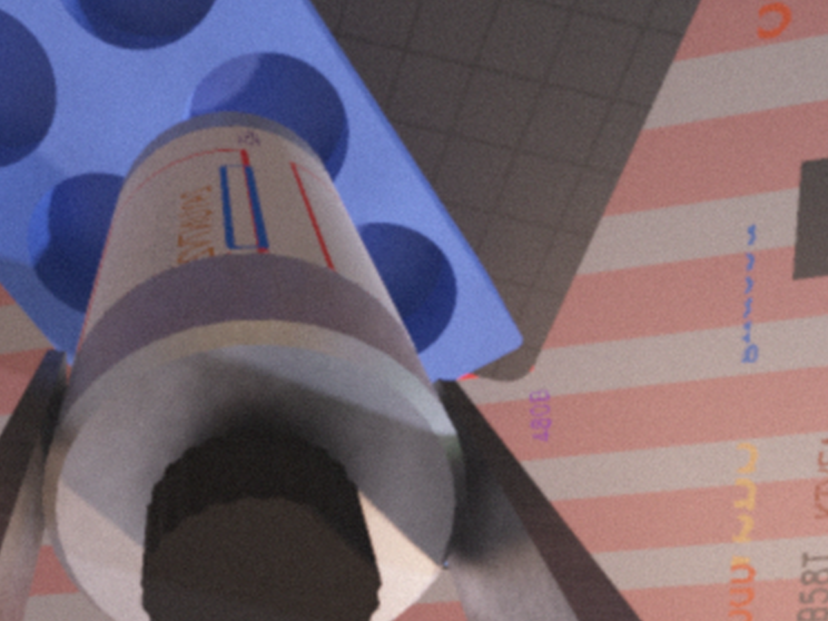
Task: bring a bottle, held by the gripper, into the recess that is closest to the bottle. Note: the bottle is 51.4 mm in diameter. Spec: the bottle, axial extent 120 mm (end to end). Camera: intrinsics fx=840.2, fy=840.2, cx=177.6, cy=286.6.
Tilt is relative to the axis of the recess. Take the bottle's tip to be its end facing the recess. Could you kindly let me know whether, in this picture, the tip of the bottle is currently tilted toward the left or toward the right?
The tip is tilted toward the left.
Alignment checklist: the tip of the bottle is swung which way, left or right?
left
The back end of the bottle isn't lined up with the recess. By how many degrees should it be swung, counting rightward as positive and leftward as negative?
-6°
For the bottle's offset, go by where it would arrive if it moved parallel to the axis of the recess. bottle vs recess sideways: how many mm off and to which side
6.5 mm, left
